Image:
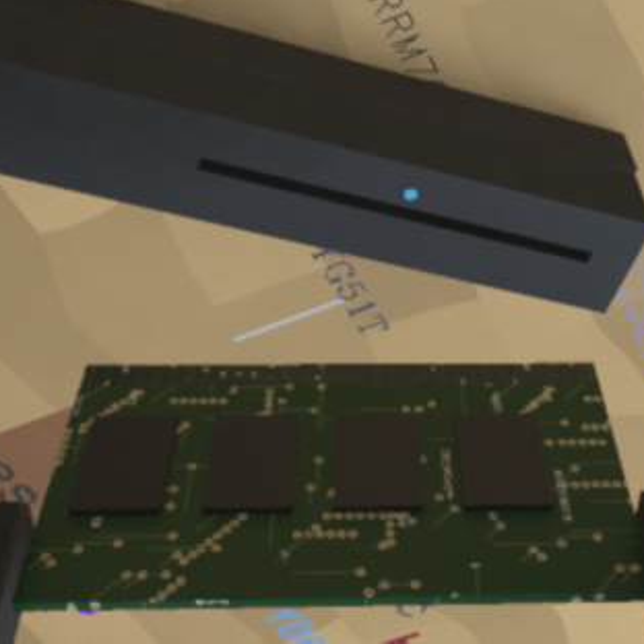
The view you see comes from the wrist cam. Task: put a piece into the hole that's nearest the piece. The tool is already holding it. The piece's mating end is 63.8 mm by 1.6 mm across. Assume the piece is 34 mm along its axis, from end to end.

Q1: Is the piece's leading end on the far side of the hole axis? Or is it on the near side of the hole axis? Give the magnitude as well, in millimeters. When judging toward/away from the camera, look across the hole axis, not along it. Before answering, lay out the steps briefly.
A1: Leading end at (342, 367), hole at (402, 212)
Gap along the axis ≈ 36.2 mm
Pushed straight in, it lands at (343, 194)
Its miss has a component of 20.4 px to the near side
Scale that way ≈ 5.15 px/mm
Offset = 20.4 / 5.15 = 4.0 mm
=> near side, 4.0 mm
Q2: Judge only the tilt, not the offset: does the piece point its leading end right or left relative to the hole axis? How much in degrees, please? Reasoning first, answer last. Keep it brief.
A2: Leading end at (342, 367)
30 mm back along its center line: (339, 570)
If it were straight, that would be at (342, 581)
The difference has a component of 2.4 px left
At about 9.75 px/mm, that's 2.4 / 9.75 = 0.2 mm
Its back end leans asin(0.2 / 30) = 0° that way
=> 0 degrees
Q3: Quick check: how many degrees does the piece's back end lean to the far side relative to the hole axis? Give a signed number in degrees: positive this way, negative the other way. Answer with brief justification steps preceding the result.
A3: If it were straight, the piece would be seen about 46° from end-on
It's seen about 42° from end-on
Its back end leans 46 - 42 = 4° to the near side, so its leading end points to the far side
=> -4
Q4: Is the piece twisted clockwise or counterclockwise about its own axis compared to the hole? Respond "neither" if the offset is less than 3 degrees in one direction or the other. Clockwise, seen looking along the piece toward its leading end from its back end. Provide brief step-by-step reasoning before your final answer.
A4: Across its leading end, its midline runs from (96, 368) to (584, 366)
Matched to the hole, that would run from (99, 311) to (566, 418)
So it's rolled about 17° counterclockwise
=> counterclockwise
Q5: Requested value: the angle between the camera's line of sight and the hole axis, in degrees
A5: 38 degrees
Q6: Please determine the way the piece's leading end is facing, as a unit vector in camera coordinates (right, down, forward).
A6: [-0.04, -0.47, 0.88]
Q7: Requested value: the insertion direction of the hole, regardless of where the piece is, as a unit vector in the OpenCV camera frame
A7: [-0.05, -0.52, 0.85]
